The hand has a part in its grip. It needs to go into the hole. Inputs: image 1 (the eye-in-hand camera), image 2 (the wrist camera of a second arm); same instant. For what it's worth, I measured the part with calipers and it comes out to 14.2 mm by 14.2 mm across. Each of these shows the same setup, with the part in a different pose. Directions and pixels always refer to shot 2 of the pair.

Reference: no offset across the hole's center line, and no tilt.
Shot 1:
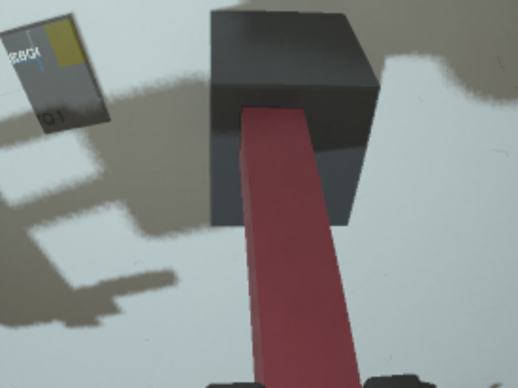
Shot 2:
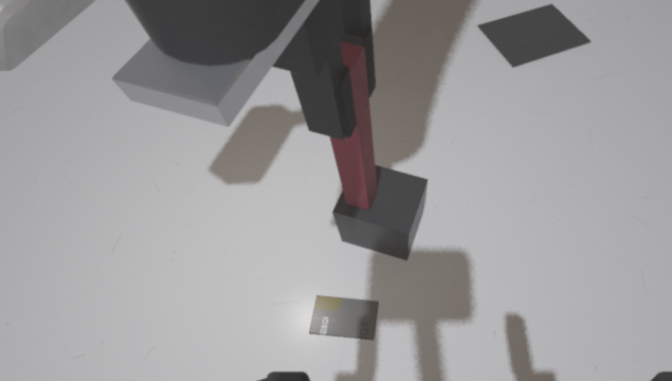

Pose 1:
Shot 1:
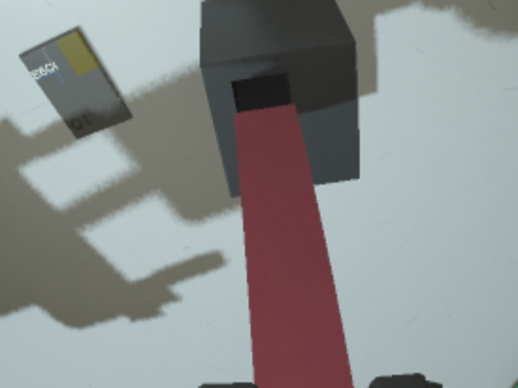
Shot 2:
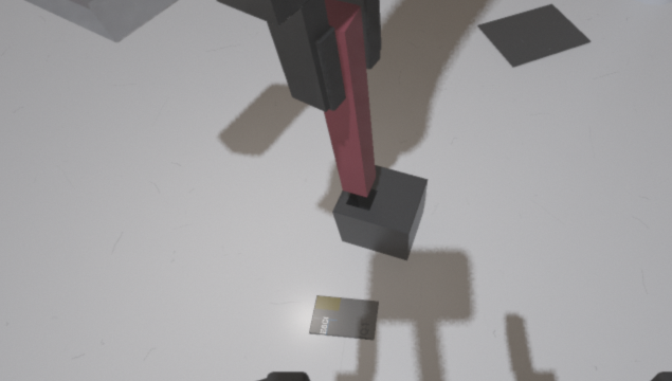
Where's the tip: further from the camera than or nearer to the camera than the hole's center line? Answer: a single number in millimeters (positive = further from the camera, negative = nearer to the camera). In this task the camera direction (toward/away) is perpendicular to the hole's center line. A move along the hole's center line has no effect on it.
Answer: 0

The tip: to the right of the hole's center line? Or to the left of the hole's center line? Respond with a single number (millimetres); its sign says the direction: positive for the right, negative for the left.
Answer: 0

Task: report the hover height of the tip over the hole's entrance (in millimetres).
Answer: 14 mm

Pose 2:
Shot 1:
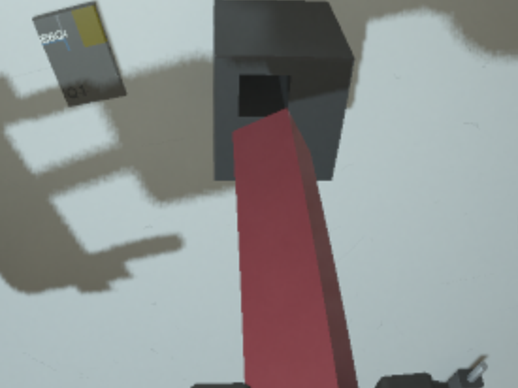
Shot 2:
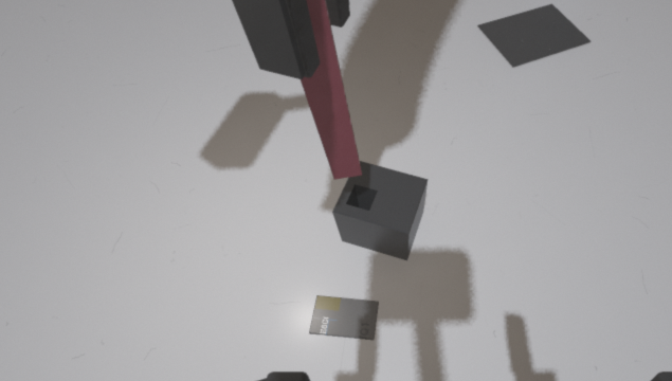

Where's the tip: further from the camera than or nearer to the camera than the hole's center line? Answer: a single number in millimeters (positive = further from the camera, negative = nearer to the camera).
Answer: 2

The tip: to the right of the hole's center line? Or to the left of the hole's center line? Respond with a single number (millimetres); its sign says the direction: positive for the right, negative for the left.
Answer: -5

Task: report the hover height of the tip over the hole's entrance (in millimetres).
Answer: 28 mm

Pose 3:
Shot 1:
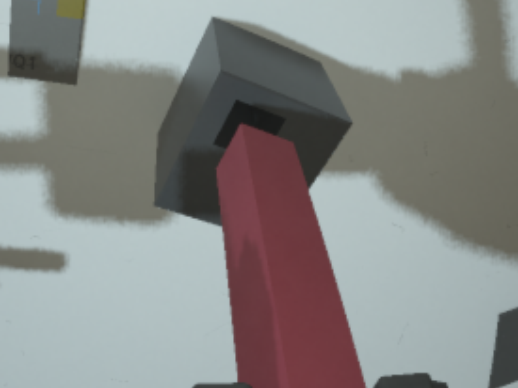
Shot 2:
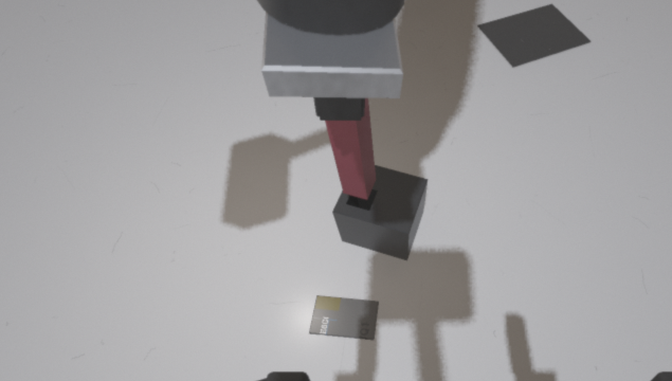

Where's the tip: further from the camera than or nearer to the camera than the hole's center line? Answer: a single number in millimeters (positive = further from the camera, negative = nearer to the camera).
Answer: 0

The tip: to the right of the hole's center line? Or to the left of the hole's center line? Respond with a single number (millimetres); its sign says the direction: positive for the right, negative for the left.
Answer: 0

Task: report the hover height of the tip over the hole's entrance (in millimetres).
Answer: 12 mm
